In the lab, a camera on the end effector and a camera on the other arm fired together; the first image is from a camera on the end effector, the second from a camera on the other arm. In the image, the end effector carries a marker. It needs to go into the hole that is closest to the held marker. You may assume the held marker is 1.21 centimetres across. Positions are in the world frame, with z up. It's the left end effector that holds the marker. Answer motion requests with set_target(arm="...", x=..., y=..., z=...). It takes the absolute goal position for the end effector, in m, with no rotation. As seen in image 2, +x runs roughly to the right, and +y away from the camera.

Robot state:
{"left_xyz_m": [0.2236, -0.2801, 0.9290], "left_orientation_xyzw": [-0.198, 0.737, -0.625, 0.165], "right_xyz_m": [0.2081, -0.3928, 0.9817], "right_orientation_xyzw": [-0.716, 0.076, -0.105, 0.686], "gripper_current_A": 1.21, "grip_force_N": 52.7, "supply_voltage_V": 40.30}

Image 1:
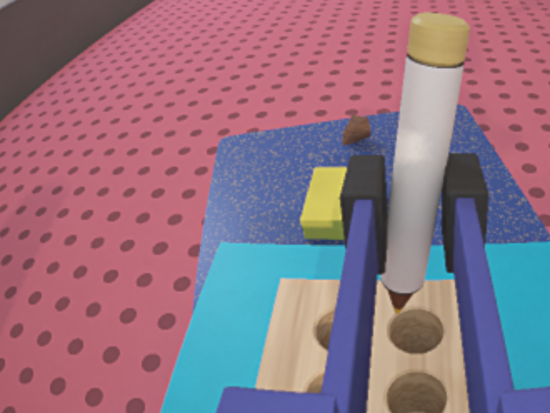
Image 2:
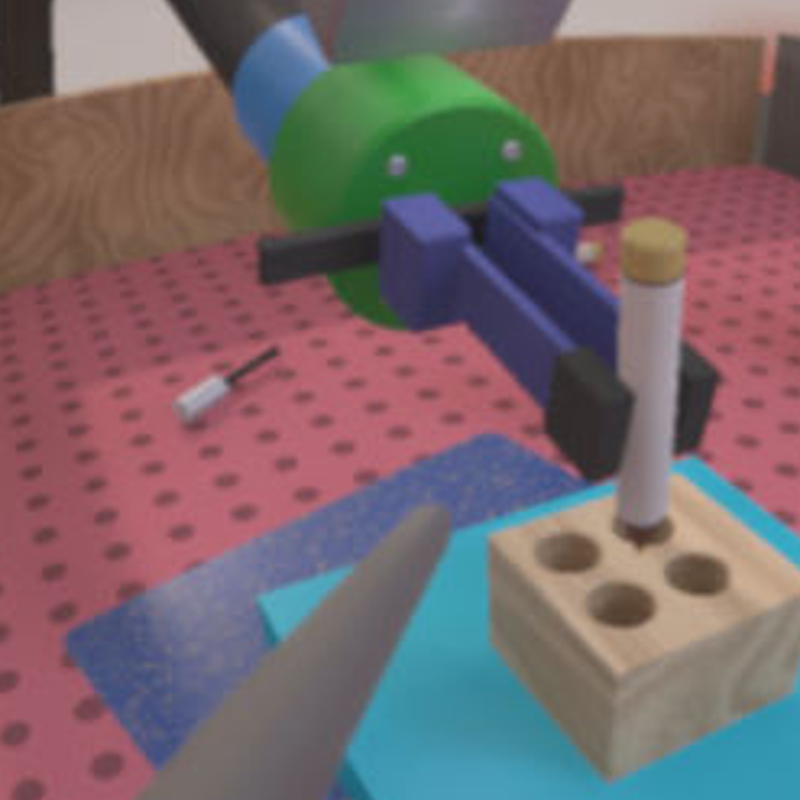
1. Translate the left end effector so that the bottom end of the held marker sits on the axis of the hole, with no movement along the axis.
set_target(arm="left", x=0.2194, y=-0.2843, z=0.9290)
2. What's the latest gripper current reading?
1.21 A
